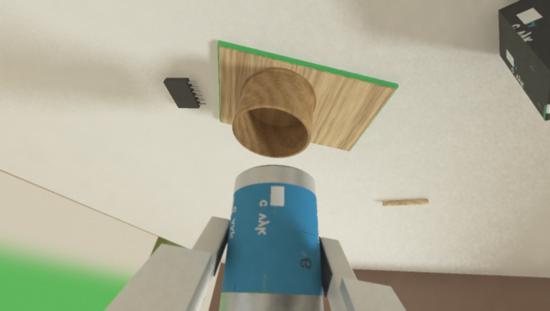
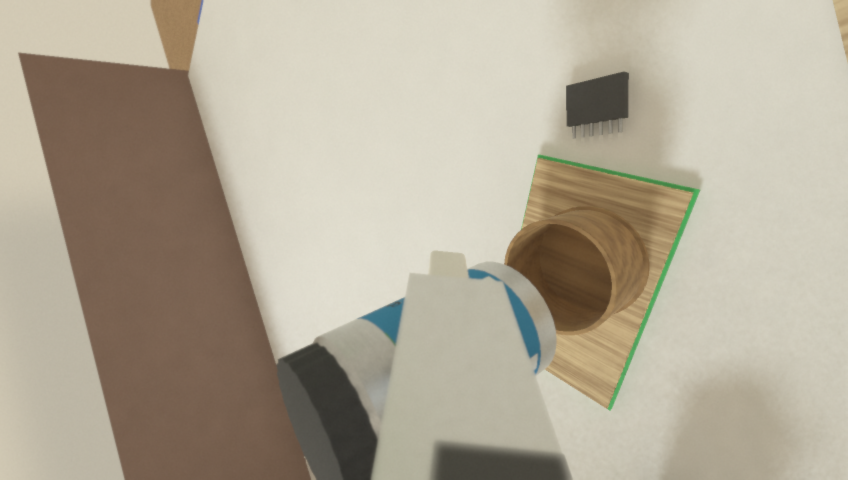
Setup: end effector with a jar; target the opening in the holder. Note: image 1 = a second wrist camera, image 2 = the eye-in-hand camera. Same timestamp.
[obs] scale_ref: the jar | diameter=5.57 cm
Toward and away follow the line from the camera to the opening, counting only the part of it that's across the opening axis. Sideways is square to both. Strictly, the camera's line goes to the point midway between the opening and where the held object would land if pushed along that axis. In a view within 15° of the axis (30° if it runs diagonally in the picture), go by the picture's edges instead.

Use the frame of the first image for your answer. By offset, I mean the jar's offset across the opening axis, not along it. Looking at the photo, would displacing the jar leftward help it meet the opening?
Yes
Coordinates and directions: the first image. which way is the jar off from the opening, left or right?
right
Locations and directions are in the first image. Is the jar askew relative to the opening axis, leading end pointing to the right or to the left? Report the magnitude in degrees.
7.2 degrees left
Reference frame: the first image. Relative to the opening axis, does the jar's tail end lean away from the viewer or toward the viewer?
Away
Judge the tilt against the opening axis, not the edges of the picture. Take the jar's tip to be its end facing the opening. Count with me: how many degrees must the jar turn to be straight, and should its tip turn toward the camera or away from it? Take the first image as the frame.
4.3 degrees, away from the camera.
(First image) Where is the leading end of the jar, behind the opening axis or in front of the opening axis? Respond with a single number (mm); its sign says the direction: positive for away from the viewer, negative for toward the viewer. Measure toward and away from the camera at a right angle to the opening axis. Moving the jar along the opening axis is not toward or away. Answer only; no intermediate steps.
1.3
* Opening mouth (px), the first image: (271, 135)
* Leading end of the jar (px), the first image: (275, 181)
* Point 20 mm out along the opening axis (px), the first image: (267, 155)
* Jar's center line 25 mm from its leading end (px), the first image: (274, 217)
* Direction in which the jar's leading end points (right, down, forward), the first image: [0.03, -0.86, 0.50]
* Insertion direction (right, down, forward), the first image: [0.15, -0.81, 0.57]
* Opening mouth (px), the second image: (553, 278)
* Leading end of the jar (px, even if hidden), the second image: (505, 316)
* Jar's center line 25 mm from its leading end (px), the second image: (468, 339)
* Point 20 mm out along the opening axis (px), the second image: (534, 288)
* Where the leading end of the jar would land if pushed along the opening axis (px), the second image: (548, 292)
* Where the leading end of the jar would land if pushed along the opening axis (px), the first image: (282, 138)
